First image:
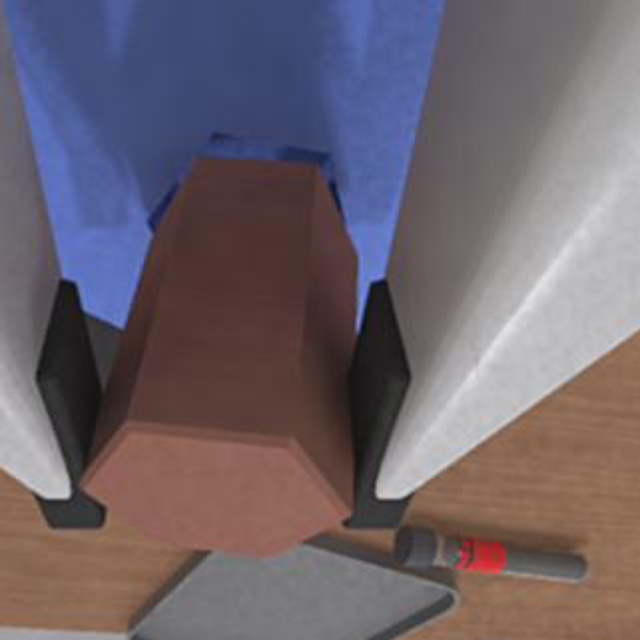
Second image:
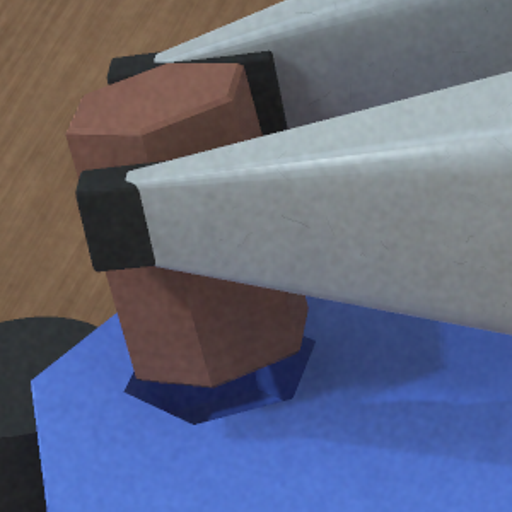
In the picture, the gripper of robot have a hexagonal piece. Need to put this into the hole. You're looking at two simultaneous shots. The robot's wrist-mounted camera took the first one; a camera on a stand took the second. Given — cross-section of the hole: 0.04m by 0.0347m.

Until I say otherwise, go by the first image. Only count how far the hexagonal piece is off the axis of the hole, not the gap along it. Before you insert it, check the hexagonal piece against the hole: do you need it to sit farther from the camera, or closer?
Farther

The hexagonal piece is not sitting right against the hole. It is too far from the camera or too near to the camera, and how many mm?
Too near to the camera, by 1 mm.

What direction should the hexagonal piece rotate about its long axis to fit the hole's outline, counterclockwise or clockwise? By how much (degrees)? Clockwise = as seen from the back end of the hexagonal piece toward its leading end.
10° clockwise

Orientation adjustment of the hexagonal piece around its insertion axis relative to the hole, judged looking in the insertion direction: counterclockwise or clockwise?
clockwise

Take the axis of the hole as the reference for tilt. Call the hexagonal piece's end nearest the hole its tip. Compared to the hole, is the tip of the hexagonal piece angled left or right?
Right.

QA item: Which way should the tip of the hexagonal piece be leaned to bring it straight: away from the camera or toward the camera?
The tip should be leaned 6° away from the camera.

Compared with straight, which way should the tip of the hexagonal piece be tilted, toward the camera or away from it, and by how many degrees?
Away from the camera, 6°
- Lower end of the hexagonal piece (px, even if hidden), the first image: [253, 244]
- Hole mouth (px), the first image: [251, 238]
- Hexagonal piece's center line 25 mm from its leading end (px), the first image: [237, 345]
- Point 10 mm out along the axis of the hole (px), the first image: [253, 268]
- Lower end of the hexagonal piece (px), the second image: [224, 347]
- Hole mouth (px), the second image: [220, 366]
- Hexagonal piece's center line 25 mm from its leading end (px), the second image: [192, 233]
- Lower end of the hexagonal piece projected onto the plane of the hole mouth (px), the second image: [227, 366]
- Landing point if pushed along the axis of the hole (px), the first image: [252, 231]

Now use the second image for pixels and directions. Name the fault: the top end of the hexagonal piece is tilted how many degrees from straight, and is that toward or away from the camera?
9 degrees away from the camera

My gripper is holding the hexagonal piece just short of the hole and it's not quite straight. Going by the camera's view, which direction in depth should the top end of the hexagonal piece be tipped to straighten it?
Toward the camera

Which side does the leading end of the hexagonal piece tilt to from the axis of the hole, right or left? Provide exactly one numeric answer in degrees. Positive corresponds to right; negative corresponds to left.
6

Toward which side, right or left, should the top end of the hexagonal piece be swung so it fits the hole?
right
